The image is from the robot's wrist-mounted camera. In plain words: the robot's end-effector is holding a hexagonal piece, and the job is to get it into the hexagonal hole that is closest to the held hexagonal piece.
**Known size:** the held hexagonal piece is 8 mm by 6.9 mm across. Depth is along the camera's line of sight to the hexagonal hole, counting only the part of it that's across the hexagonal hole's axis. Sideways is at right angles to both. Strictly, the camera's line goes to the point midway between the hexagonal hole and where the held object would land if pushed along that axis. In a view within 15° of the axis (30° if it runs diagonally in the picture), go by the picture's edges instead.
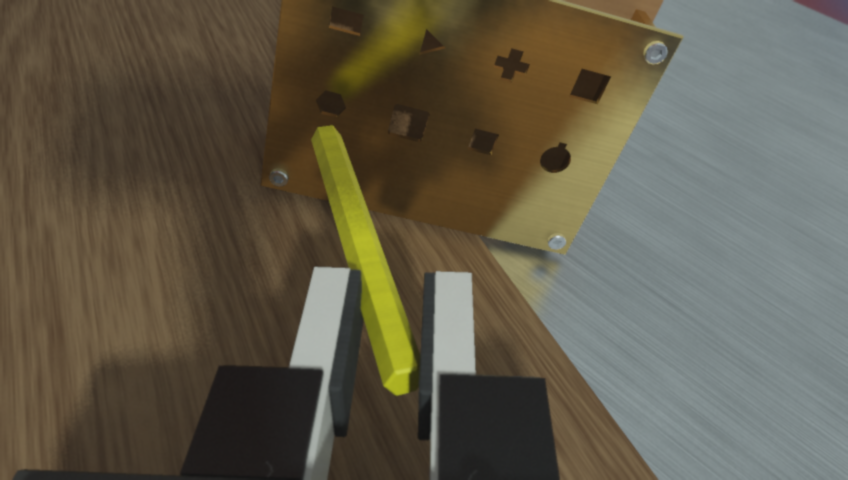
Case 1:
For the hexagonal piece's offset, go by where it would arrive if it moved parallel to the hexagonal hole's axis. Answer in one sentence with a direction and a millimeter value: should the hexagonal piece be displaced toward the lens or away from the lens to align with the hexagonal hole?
It should be displaced 1.9 mm toward the lens.
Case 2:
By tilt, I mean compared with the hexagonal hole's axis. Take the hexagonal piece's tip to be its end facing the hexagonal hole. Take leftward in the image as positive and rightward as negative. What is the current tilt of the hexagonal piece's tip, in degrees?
17.9°
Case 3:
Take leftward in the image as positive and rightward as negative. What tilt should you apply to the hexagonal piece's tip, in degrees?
-17.9°
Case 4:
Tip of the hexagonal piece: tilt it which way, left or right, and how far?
17.9° to the right
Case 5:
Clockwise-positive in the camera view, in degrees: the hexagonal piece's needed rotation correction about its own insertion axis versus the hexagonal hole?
13.6°
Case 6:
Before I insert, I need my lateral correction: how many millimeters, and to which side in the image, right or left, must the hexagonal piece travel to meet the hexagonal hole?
1.3 mm, left
